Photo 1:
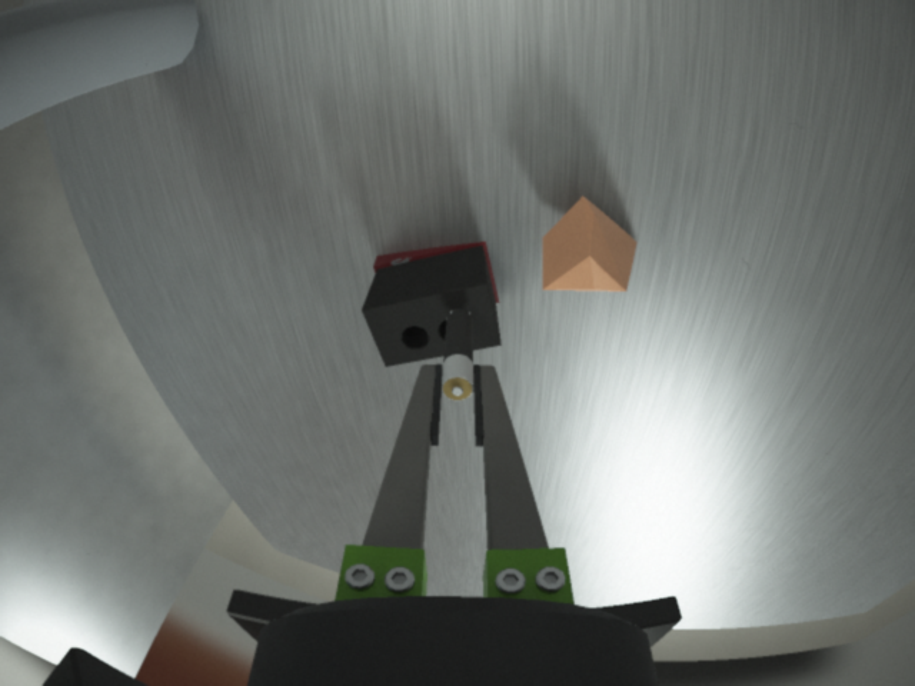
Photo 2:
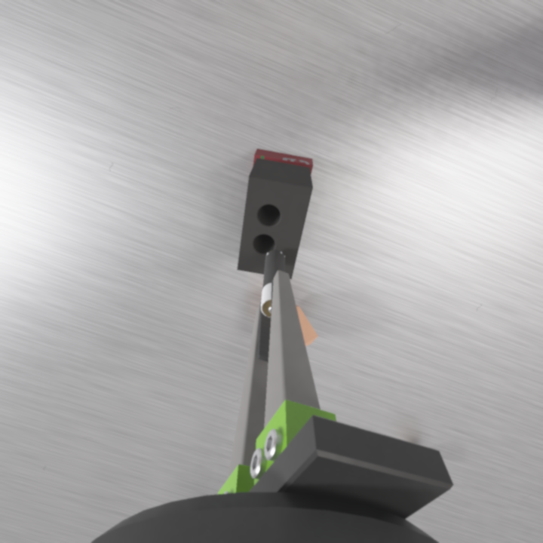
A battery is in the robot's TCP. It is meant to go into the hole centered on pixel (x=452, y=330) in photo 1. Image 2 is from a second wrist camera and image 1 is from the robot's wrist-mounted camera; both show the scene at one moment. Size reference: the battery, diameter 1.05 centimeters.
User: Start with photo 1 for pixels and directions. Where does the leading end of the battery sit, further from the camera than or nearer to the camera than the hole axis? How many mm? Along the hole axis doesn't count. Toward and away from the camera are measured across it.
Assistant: 8 mm nearer
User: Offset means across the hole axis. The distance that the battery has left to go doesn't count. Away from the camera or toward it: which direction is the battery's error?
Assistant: Toward the camera.
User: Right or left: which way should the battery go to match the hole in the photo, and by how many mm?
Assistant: Left, 3 mm
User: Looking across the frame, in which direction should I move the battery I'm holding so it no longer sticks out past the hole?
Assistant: To the left.
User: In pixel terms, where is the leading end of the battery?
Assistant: (459, 319)
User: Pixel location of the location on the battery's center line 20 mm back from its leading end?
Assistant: (458, 347)
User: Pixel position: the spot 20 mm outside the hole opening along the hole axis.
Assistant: (451, 359)
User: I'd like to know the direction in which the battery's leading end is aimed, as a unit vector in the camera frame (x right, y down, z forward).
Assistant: [0.02, -0.56, 0.83]
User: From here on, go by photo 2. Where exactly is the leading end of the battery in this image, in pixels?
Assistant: (275, 258)
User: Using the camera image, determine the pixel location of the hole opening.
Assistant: (264, 244)
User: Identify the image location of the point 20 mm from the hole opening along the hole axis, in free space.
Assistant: (260, 263)
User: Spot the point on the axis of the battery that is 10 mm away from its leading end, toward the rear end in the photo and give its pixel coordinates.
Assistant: (274, 267)
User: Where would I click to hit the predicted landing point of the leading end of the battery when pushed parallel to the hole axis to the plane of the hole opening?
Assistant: (275, 255)
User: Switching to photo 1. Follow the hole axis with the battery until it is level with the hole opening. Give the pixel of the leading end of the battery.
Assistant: (460, 314)
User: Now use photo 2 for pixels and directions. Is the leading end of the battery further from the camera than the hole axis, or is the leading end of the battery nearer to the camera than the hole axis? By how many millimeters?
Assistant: 5 mm further
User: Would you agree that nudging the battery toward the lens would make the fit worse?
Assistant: No
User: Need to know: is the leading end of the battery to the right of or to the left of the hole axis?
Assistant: Right
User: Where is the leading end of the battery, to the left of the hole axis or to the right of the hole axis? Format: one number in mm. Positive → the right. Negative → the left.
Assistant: 7
